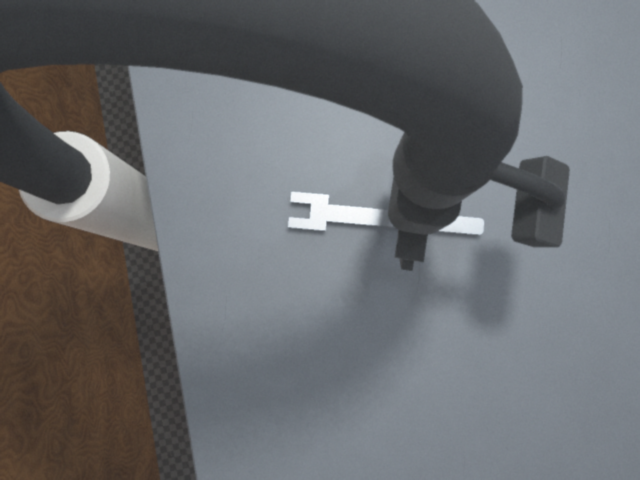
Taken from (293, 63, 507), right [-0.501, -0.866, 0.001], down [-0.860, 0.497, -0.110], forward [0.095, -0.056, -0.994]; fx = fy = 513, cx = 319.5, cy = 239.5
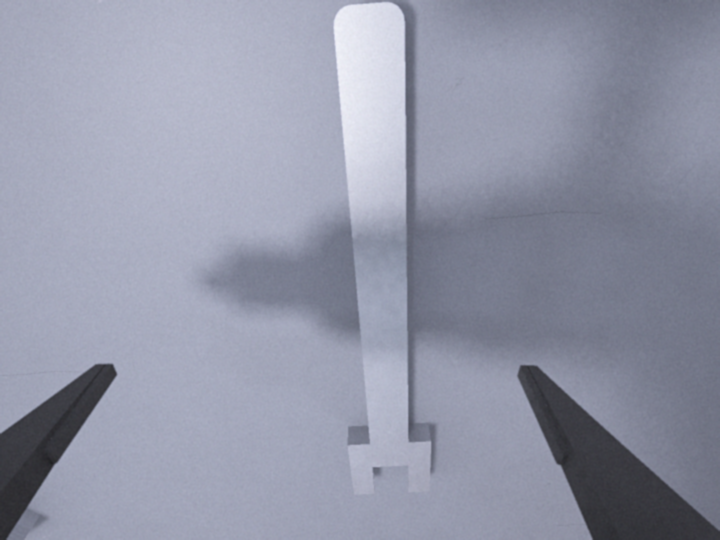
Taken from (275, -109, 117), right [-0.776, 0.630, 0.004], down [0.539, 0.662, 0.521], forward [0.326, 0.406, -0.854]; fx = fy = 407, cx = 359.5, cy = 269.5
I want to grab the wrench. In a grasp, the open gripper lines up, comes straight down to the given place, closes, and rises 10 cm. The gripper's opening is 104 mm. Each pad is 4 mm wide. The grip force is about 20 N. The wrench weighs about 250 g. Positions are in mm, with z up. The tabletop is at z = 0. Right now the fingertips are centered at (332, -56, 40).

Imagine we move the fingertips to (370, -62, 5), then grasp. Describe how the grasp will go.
A finger hits the wrench on the way in.

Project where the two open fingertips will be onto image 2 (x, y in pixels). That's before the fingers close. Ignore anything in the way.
(88, 335) and (380, 337)

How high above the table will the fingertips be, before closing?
5 mm

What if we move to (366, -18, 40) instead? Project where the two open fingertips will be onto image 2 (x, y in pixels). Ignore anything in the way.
(158, 482) and (479, 482)

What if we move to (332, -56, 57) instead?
(77, 423) and (543, 425)
